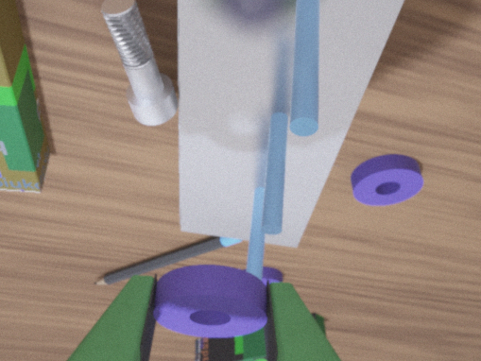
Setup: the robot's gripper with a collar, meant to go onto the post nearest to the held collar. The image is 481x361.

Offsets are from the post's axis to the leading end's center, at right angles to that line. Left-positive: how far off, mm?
17 mm
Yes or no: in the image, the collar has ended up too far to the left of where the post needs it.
Yes
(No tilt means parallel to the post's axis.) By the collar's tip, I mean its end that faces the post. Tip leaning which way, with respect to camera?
Away from the camera.
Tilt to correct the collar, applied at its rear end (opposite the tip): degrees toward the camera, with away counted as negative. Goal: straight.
-2°
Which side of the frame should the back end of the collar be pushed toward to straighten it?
Left
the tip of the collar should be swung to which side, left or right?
right
